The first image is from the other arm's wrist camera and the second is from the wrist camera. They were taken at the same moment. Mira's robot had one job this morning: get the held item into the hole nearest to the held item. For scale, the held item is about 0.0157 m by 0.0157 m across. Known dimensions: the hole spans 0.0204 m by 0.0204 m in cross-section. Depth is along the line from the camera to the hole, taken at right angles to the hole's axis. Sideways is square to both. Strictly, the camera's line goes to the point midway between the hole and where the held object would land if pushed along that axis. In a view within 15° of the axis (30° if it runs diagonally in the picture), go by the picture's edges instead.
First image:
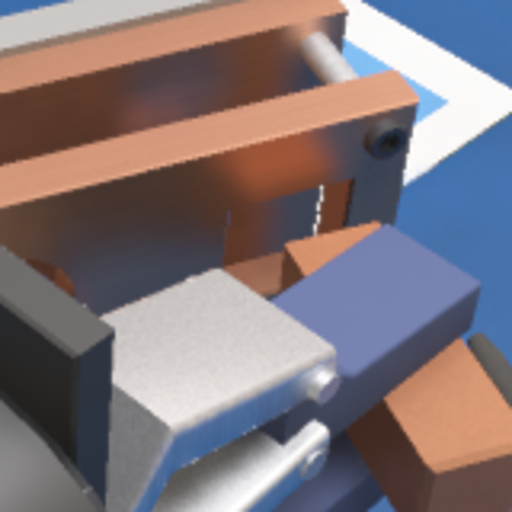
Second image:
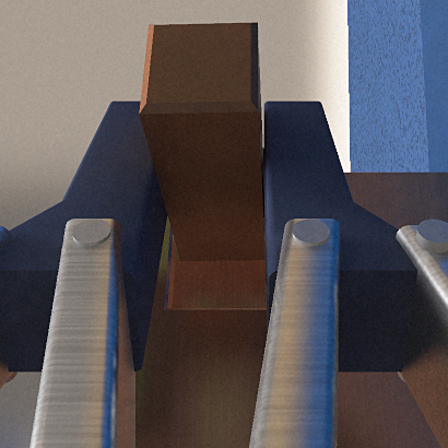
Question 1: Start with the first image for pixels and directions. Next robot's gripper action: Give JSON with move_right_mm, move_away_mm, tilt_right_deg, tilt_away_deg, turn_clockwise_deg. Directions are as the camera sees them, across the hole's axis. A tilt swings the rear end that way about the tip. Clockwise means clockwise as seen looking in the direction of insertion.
{"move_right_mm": -3.1, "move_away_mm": -2.0, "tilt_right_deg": 1, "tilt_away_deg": 3, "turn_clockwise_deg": 0}
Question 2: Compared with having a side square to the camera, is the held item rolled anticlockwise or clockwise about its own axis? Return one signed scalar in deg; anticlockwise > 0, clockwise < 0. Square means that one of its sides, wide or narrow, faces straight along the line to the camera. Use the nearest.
-28.7
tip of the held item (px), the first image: x=323, y=266
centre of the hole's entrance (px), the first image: x=285, y=244
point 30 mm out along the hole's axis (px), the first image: x=374, y=377
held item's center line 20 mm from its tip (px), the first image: x=380, y=352
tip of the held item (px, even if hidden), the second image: x=224, y=224
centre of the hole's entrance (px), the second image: x=223, y=256
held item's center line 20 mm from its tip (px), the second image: x=216, y=171
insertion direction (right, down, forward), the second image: [0.00, 0.60, 0.80]
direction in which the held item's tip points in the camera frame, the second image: [0.04, 0.57, 0.82]
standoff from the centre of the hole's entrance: 6.2 mm
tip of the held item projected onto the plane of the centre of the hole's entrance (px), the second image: x=225, y=239
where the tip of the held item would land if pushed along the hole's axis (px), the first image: x=306, y=240
